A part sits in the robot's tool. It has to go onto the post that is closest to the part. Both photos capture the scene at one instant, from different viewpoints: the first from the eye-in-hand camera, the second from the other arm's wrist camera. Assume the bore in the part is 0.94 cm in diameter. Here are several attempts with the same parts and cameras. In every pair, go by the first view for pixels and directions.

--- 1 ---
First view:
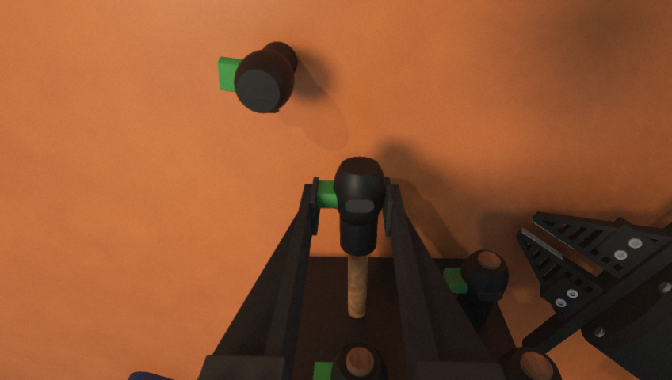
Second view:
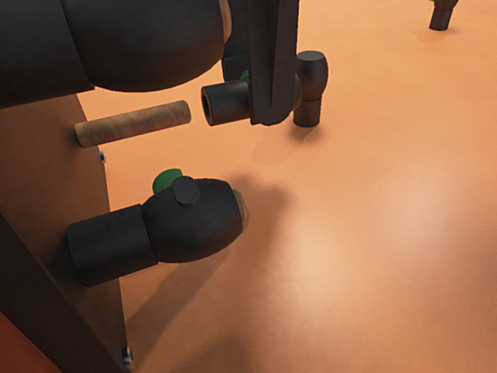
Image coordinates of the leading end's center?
(358, 243)

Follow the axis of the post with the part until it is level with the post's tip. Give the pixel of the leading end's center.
(357, 255)

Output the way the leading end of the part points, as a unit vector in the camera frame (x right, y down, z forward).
[0.02, 0.84, 0.55]

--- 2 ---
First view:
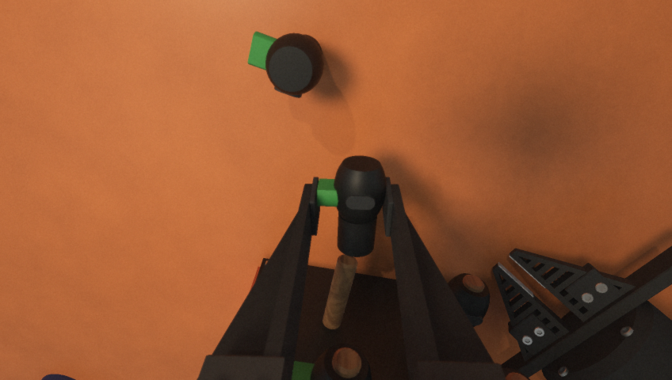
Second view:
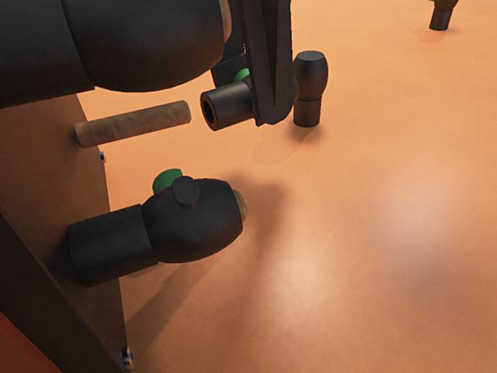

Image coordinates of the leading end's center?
(355, 245)

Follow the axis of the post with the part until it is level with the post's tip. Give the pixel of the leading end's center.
(352, 258)

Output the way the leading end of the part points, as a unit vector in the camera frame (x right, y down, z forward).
[-0.03, 0.87, 0.49]

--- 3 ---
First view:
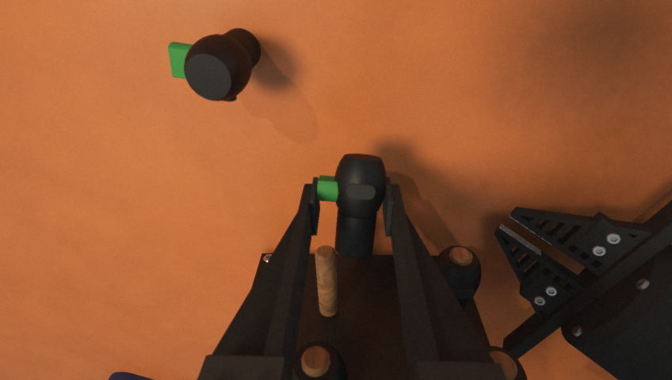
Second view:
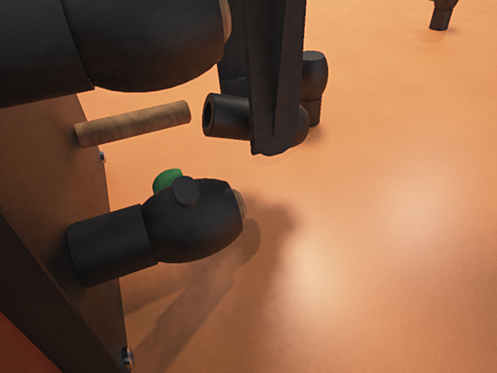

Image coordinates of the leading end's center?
(353, 249)

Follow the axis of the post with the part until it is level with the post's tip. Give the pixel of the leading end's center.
(353, 257)

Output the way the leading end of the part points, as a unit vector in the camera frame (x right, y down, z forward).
[-0.08, 0.96, 0.26]
